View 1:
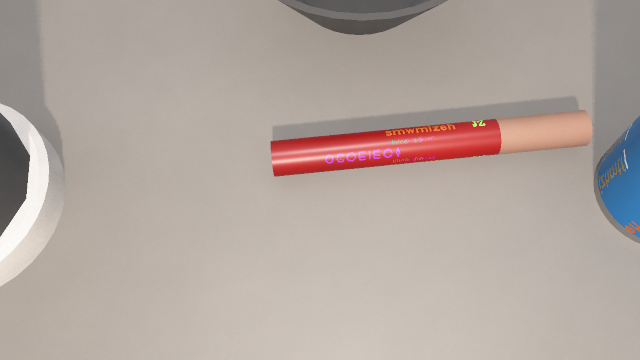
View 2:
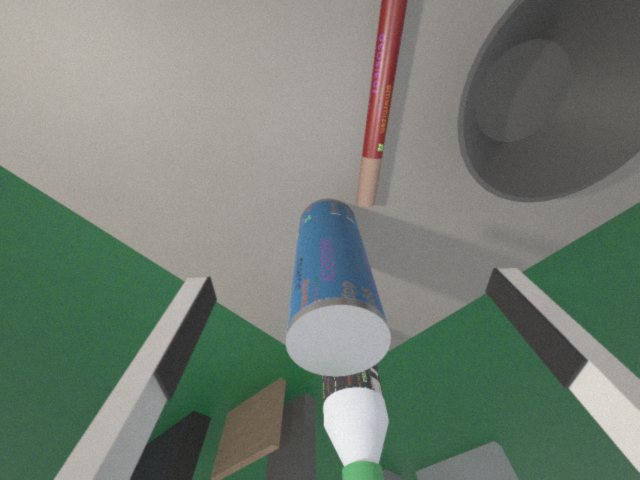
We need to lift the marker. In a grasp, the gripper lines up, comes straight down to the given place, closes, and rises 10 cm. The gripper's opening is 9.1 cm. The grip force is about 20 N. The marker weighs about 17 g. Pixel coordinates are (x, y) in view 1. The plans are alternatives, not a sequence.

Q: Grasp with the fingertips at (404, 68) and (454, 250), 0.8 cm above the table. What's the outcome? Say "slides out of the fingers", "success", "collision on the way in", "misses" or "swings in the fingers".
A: collision on the way in

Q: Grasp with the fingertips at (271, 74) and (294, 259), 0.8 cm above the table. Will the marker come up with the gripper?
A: Yes.
